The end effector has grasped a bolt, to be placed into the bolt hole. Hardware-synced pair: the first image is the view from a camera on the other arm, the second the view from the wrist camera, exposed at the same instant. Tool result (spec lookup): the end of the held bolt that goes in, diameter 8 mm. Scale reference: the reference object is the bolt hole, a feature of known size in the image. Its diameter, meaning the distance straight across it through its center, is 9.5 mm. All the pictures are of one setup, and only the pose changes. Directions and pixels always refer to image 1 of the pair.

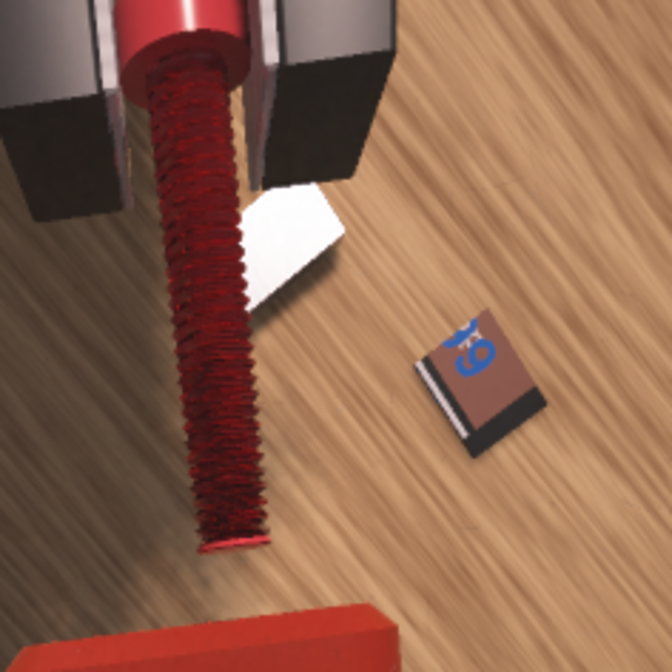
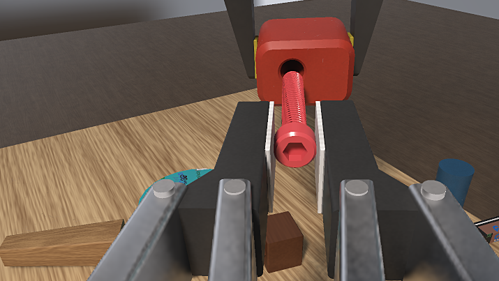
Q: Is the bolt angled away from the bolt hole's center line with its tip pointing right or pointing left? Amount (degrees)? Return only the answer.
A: 0°

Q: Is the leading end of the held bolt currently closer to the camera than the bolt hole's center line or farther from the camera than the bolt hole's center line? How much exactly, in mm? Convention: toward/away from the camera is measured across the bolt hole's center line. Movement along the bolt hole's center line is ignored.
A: Farther, 0.4 mm

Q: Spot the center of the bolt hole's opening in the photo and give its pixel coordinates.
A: (241, 618)

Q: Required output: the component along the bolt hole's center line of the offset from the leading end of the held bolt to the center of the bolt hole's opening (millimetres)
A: 6.9 mm

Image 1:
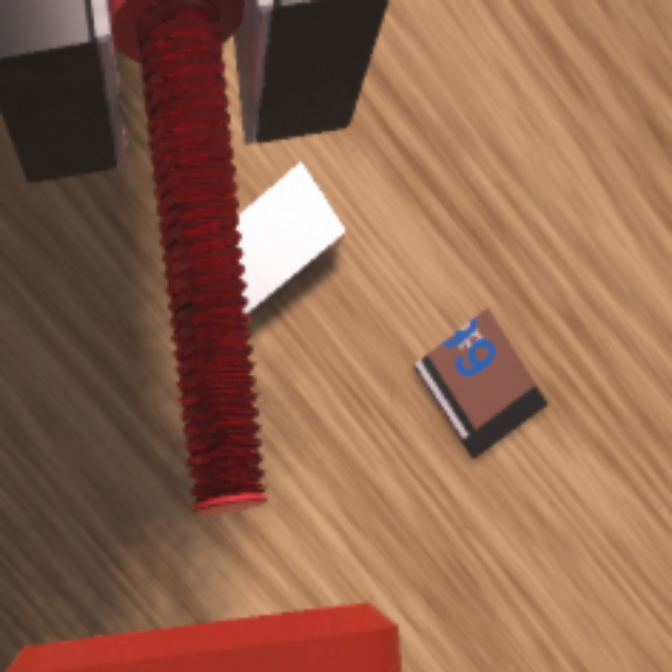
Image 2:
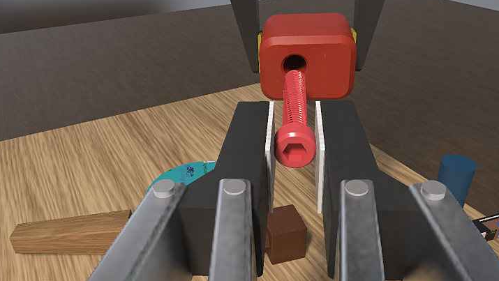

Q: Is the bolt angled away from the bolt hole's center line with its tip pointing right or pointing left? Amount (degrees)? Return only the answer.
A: 0°

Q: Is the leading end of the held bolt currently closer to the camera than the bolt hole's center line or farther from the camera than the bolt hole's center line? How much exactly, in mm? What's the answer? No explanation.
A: Farther, 0.1 mm

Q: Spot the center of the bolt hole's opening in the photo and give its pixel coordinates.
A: (241, 618)

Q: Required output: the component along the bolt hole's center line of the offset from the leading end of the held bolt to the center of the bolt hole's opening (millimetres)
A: 11.0 mm
